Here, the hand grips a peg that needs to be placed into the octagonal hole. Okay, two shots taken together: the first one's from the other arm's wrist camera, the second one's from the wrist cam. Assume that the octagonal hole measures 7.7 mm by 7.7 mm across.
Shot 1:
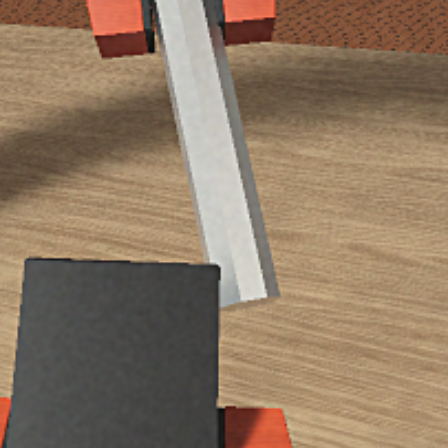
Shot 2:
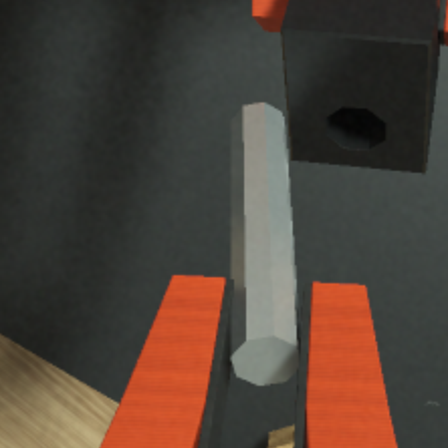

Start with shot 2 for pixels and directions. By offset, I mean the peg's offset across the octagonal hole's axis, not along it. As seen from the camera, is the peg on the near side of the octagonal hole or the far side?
far
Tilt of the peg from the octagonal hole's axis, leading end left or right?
Left
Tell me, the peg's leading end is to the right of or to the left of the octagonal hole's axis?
Left
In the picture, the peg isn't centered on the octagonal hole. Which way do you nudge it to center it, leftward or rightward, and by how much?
Rightward, 12.5 mm
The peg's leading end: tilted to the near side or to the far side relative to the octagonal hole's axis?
Far side
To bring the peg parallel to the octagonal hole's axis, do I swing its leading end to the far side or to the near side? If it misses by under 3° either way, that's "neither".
Near side
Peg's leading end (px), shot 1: (247, 304)
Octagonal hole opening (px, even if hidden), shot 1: (127, 312)
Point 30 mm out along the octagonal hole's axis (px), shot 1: (141, 65)
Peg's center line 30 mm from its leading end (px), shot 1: (191, 43)
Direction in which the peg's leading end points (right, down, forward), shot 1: [0.19, 0.94, -0.28]
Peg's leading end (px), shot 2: (258, 124)
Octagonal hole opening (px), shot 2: (355, 129)
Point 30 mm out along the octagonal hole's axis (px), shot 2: (318, 324)
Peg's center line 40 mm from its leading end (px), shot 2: (266, 357)
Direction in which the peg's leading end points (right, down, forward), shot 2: [-0.06, -0.53, 0.85]
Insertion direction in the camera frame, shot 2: [0.17, -0.67, 0.72]
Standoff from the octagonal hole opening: 1.2 mm
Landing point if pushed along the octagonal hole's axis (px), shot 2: (260, 118)
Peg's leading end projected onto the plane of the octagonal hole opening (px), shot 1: (247, 315)
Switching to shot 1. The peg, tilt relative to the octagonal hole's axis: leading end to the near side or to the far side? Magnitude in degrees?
Far side, 11°
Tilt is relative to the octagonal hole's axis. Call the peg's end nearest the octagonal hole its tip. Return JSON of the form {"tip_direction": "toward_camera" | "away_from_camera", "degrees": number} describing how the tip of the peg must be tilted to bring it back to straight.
{"tip_direction": "toward_camera", "degrees": 11}
